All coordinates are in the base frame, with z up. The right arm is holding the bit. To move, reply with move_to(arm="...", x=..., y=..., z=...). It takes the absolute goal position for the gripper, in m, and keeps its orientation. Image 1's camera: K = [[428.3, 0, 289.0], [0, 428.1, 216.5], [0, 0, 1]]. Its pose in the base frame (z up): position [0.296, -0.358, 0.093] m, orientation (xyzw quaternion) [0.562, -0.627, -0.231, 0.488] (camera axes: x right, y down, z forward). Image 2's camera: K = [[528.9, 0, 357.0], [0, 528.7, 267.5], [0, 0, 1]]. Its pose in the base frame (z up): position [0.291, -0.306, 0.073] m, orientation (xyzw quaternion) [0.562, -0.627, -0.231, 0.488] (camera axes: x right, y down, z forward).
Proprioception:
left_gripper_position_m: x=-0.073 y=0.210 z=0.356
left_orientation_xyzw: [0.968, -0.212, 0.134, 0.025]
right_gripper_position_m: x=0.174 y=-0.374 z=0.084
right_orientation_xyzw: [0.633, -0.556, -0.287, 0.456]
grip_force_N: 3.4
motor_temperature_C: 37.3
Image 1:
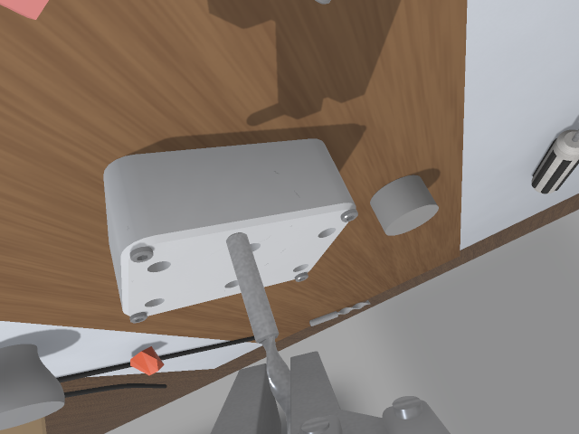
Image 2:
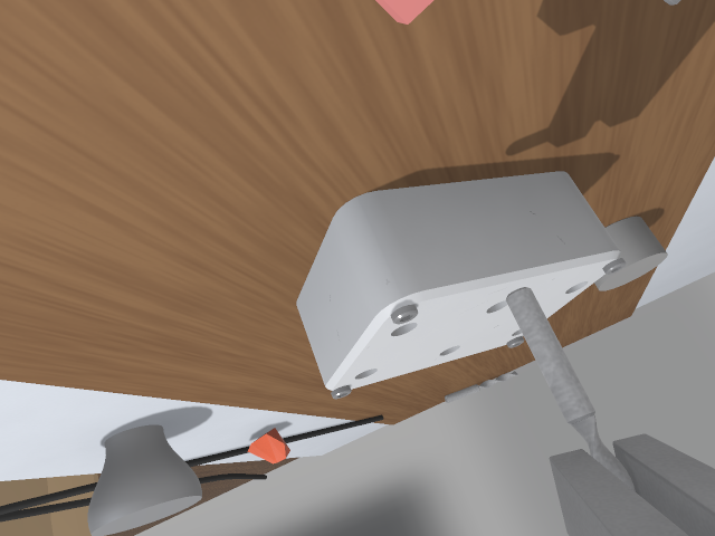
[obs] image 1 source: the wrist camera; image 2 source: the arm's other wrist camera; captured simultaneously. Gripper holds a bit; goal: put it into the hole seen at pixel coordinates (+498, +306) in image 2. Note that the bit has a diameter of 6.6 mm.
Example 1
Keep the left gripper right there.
move_to(arm="left", x=-0.073, y=0.210, z=0.356)
